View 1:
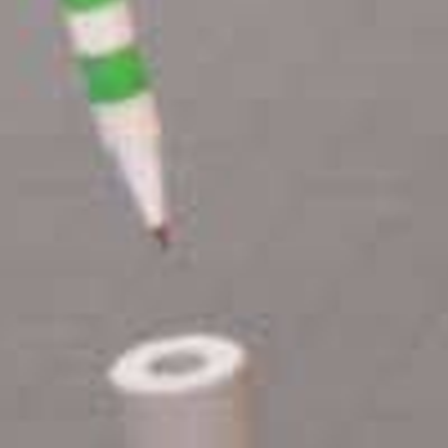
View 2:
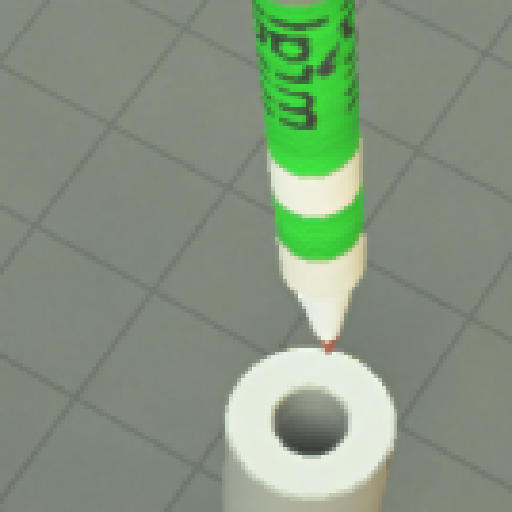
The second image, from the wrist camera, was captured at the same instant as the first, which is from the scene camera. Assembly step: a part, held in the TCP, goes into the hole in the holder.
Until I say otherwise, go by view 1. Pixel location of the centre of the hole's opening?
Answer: (177, 363)

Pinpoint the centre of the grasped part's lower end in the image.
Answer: (165, 249)

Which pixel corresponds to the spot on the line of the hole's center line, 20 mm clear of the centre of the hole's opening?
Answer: (152, 224)

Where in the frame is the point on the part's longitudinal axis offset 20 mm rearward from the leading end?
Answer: (124, 109)

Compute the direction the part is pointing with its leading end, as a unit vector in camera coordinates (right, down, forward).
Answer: [0.18, 0.81, 0.56]

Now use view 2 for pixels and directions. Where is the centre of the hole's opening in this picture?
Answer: (310, 421)

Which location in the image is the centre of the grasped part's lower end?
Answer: (329, 351)

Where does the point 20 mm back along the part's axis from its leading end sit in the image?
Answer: (320, 239)

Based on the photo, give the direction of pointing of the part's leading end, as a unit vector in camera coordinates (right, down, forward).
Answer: [0.10, 0.32, 0.94]

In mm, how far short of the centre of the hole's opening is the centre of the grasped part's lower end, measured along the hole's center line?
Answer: 17 mm

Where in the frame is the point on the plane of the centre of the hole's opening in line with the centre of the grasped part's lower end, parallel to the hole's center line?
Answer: (319, 429)

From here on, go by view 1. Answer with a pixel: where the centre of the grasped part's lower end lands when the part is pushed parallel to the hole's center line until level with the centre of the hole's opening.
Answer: (185, 364)

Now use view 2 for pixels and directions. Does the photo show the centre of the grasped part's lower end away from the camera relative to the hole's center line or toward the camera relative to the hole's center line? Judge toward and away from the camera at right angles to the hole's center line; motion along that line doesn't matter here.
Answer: Toward

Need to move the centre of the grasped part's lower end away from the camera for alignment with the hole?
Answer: Yes

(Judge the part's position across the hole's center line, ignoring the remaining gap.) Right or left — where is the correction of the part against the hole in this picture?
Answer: Left

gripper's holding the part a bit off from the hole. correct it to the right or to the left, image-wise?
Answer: to the left

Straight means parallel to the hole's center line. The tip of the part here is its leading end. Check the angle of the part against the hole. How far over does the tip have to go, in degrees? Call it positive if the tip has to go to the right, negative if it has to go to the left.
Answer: -6°

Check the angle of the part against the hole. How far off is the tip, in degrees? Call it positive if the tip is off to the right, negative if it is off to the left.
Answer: +6°

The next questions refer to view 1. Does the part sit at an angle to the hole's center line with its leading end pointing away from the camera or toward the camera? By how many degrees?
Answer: 1° away

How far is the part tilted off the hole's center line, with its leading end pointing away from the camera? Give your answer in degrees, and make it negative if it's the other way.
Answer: 1
